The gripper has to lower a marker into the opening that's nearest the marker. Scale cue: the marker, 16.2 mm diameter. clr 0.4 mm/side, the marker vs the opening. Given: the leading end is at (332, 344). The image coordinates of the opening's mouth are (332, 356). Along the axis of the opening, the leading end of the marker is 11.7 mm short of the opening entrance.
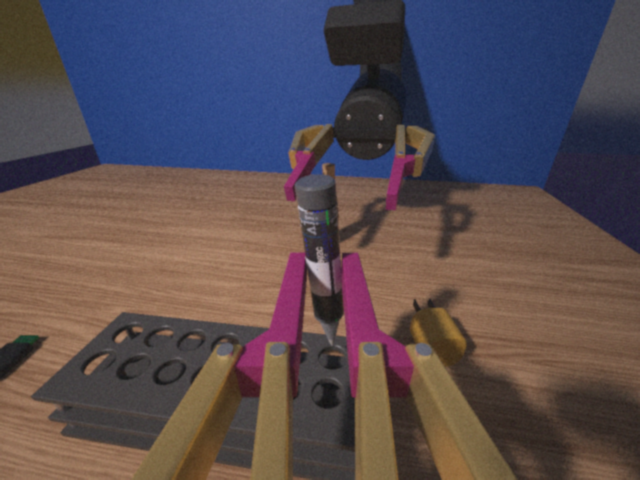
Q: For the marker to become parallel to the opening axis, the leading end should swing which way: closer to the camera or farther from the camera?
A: closer
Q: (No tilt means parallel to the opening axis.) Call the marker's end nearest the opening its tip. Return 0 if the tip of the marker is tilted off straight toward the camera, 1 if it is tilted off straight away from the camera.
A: 1
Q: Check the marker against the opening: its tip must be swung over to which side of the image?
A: Left
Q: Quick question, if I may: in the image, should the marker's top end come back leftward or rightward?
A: It should come back 5° rightward.
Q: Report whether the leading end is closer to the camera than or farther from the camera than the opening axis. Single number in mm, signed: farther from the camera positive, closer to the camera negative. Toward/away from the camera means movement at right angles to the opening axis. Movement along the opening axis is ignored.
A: -0.8
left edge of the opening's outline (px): (318, 356)
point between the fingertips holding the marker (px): (324, 265)
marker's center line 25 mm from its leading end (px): (329, 313)
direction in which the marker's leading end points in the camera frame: [0.08, 0.84, 0.53]
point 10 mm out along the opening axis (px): (332, 345)
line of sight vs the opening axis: 39 deg
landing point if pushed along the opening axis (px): (331, 357)
